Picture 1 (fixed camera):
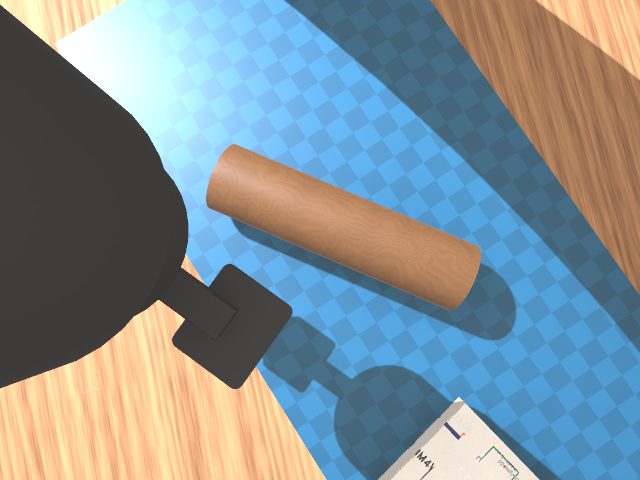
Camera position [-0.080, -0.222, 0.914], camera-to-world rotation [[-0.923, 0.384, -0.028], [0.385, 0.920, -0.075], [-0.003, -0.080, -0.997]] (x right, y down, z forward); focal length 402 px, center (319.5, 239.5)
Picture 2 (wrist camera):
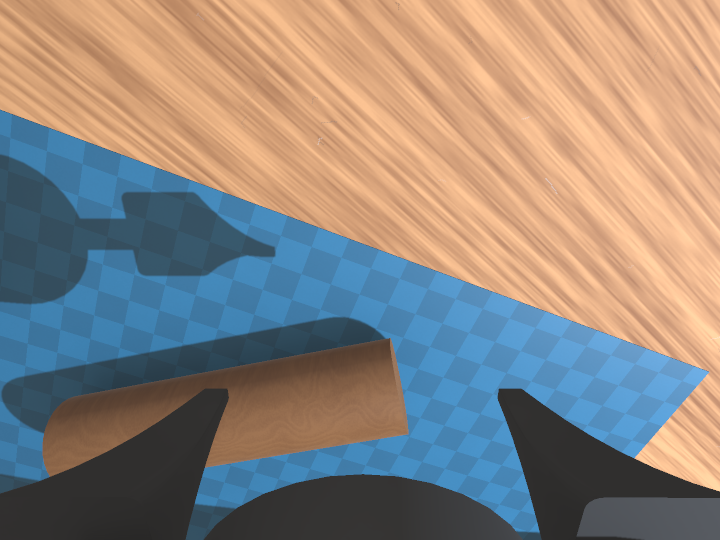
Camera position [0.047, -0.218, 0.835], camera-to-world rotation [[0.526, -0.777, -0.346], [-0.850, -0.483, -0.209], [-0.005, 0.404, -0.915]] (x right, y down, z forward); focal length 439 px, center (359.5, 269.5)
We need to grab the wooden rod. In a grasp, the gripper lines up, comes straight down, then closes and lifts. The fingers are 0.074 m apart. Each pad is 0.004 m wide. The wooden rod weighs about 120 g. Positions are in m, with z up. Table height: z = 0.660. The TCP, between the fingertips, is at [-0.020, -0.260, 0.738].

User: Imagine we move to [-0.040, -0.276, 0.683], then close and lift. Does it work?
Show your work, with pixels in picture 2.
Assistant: Open fingertips: [280, 355] and [460, 355]
Their height above the table: 0.023 m
Way in: clear.
The fingers overlap it by 0.011 m from their tips.
They only catch its edge, so the first finger pushes it aside.
Answer: No.
